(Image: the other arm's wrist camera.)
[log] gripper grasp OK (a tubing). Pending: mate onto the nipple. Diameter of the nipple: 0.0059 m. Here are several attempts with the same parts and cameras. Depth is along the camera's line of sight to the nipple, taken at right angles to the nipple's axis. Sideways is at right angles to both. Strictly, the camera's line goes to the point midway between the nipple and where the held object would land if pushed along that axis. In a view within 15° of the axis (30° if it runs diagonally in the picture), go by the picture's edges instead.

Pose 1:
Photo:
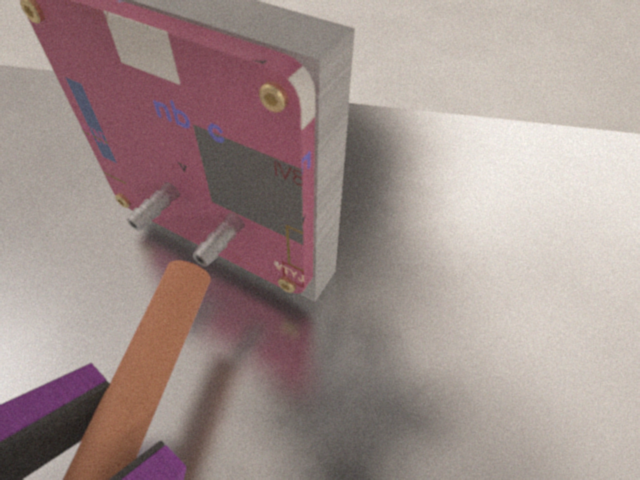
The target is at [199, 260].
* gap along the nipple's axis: 3 mm

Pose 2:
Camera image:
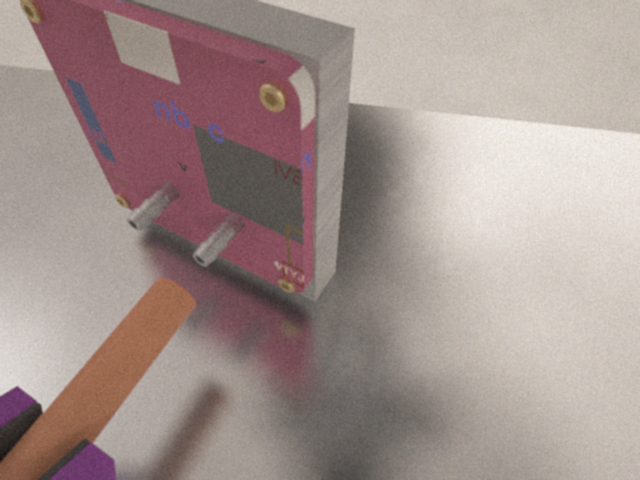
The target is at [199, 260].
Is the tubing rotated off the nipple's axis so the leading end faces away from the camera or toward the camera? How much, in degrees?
away, 2.4 degrees
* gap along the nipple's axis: 10 mm

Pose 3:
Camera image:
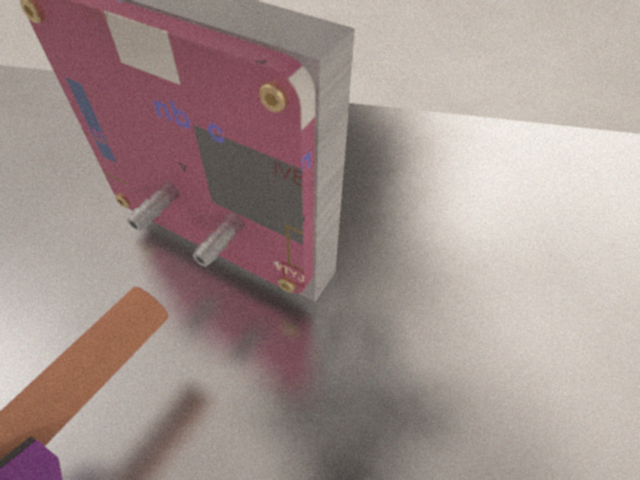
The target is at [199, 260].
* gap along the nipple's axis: 15 mm

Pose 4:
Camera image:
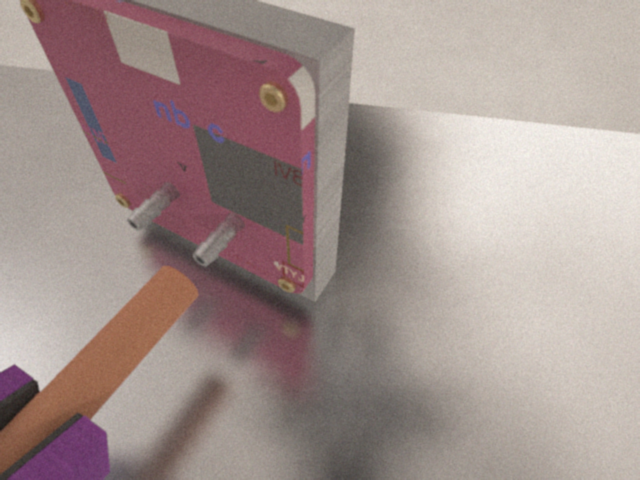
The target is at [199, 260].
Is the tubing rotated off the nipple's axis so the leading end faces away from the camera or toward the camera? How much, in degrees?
0.0 degrees
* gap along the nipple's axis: 8 mm

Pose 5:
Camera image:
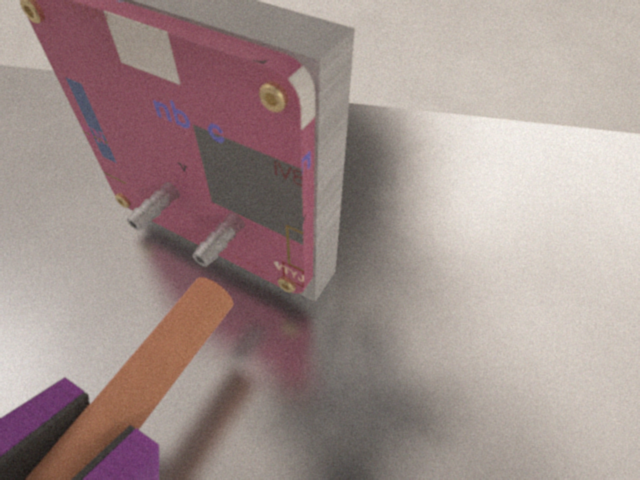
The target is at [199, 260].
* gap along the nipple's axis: 4 mm

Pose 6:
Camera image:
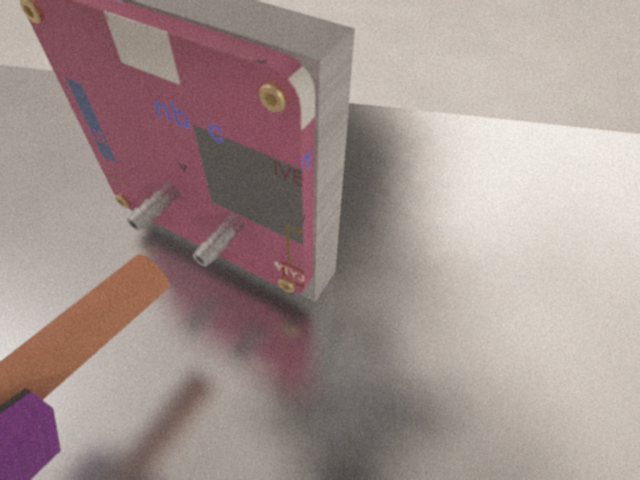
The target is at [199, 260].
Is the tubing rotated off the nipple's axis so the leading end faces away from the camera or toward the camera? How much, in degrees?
away, 1.7 degrees
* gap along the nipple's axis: 10 mm

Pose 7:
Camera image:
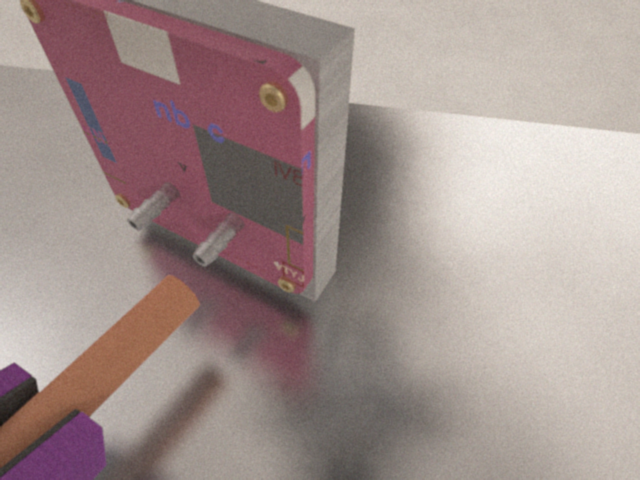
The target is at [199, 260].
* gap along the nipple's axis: 7 mm
